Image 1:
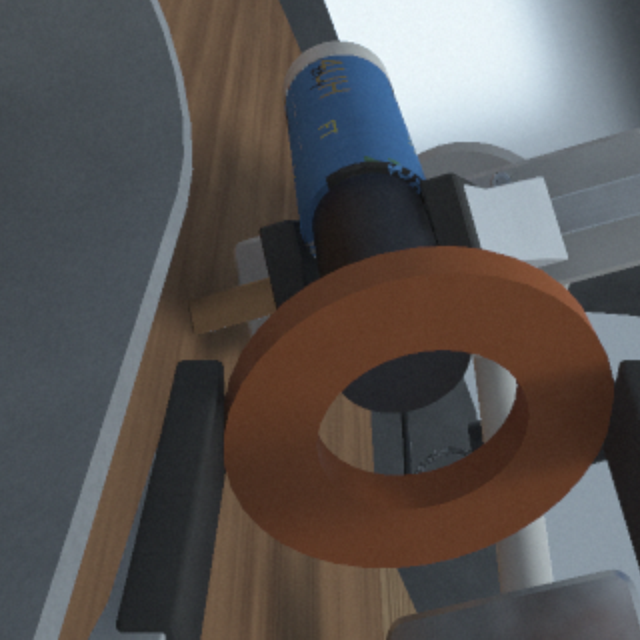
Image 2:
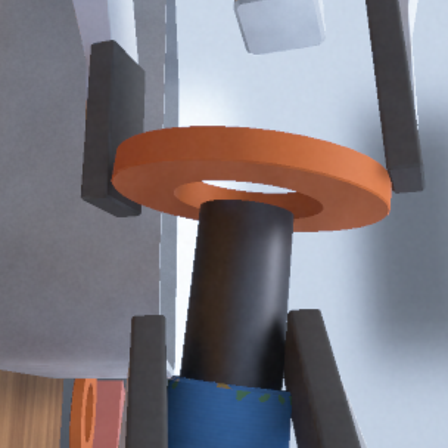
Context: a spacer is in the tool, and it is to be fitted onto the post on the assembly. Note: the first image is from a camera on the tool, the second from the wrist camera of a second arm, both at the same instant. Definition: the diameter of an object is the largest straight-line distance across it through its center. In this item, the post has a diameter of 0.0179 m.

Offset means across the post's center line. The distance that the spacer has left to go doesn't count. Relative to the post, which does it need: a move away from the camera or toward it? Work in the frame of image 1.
toward
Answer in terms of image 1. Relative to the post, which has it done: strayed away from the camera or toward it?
away
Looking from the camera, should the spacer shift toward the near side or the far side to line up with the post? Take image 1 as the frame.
Near side
